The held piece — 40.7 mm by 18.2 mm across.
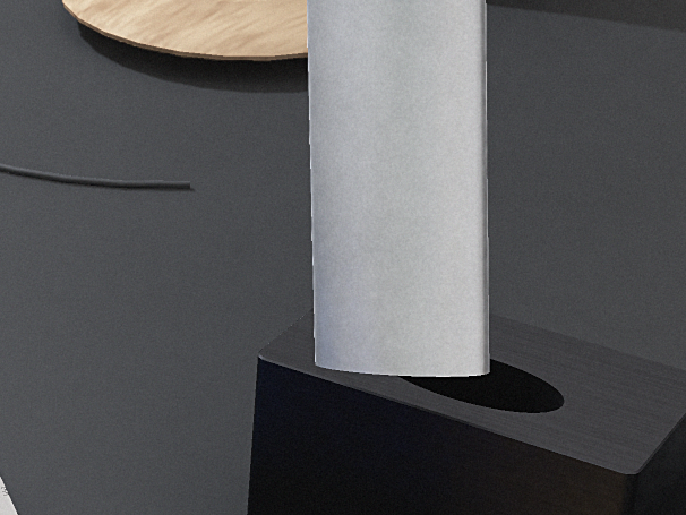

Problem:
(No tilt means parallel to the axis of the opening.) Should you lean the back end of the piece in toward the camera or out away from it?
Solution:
toward
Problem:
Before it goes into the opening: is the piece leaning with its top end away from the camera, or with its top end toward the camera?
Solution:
away
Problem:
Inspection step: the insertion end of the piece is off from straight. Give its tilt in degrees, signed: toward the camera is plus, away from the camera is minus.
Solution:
19°
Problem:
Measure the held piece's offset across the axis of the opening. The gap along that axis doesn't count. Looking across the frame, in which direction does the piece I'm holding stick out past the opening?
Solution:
To the left.
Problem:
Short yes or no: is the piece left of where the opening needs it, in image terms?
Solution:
Yes
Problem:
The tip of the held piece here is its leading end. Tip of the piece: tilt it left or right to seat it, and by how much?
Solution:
Left by 7°
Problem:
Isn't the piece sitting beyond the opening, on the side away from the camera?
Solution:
No
